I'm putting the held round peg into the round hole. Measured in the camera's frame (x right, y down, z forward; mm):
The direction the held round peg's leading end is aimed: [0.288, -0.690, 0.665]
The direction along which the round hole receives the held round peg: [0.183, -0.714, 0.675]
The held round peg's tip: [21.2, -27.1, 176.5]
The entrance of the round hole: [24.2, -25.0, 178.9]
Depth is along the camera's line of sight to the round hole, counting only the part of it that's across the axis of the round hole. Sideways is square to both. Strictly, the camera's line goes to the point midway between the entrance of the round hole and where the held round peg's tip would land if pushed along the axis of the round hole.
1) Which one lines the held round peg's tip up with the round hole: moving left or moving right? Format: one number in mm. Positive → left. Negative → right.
-3

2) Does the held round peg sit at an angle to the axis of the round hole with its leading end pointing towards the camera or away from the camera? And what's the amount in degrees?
0°

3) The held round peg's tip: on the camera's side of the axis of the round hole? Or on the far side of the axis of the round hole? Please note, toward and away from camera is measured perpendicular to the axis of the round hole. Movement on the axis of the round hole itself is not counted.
Camera's side

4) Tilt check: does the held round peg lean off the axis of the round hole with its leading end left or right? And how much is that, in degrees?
Right, 6°
